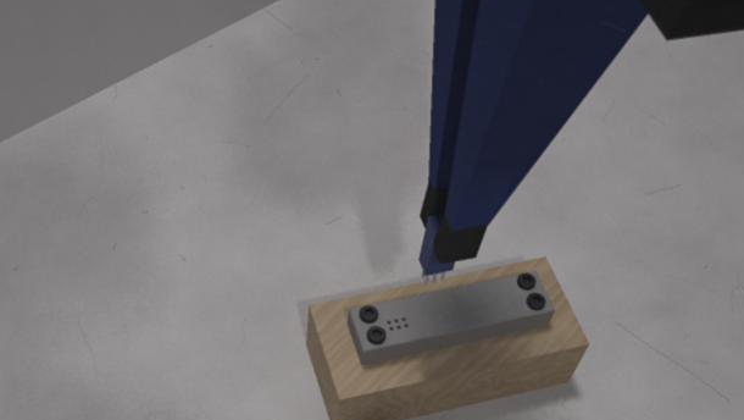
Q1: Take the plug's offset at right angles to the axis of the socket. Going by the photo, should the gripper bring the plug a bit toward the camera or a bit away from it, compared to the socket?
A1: A bit away from the camera, 1.3 mm.
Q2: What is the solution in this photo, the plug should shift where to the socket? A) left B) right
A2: A
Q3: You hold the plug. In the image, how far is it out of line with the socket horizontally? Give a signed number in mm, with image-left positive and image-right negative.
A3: -7.2 mm
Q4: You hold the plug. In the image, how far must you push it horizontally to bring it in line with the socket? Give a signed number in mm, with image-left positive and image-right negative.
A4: +7.2 mm
